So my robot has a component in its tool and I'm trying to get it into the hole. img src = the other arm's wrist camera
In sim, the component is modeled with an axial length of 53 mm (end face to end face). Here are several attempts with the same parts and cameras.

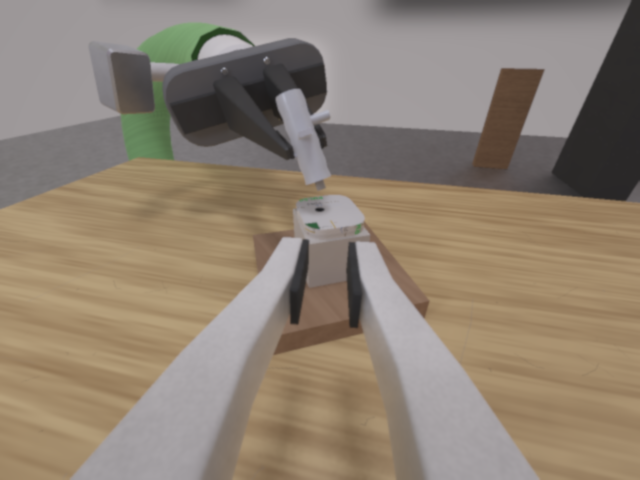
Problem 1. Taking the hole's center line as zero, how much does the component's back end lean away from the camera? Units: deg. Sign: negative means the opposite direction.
19
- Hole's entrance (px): (319, 209)
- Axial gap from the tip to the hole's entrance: 14.2 mm

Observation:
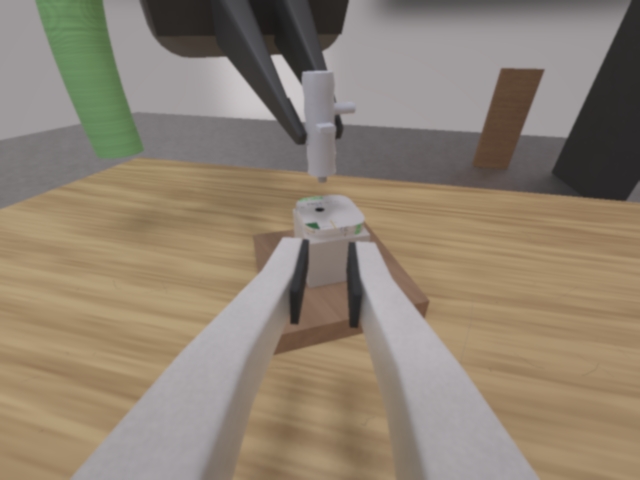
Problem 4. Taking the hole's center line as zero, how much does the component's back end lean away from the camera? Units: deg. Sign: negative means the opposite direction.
-1
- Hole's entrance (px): (319, 209)
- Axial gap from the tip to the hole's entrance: 19.9 mm

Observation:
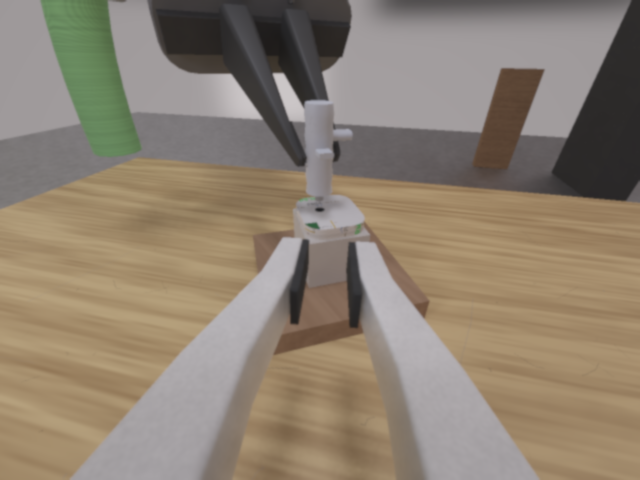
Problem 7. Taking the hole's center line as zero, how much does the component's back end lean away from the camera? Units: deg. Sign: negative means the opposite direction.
0
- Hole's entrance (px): (319, 209)
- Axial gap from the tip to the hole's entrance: 6.7 mm

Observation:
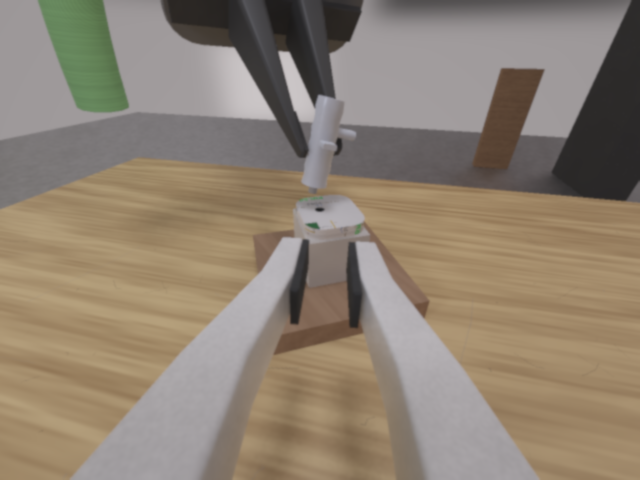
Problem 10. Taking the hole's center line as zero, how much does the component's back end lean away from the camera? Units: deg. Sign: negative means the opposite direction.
5
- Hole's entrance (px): (319, 209)
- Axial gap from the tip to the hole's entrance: 8.9 mm

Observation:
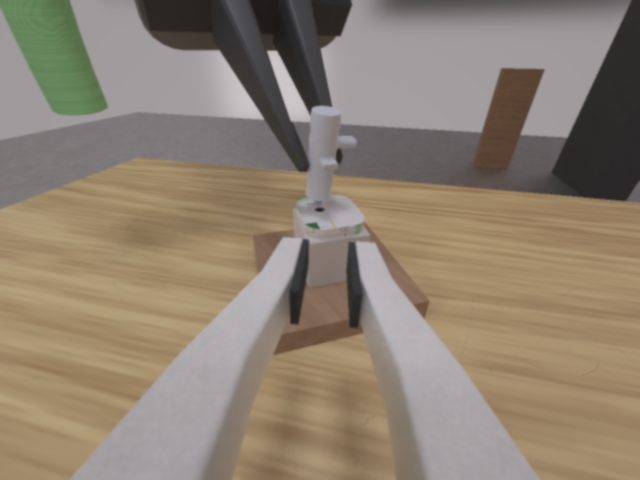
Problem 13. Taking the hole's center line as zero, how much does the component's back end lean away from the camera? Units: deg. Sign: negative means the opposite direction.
-8
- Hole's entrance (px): (319, 209)
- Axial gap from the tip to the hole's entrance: 4.5 mm

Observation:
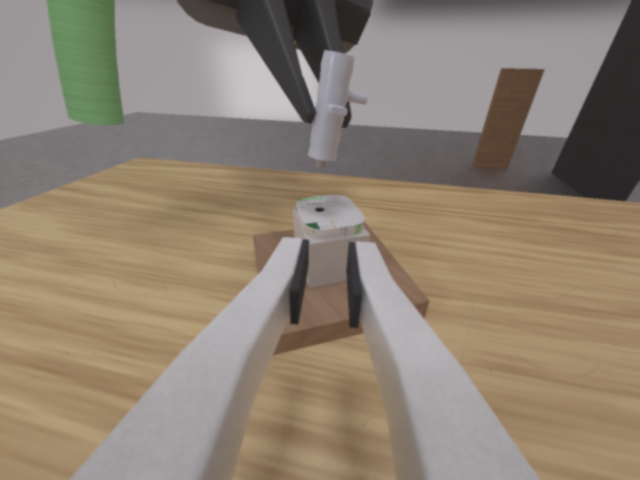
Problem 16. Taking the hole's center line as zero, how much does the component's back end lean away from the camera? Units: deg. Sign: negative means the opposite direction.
4
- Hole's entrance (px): (319, 209)
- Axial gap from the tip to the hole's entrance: 27.7 mm
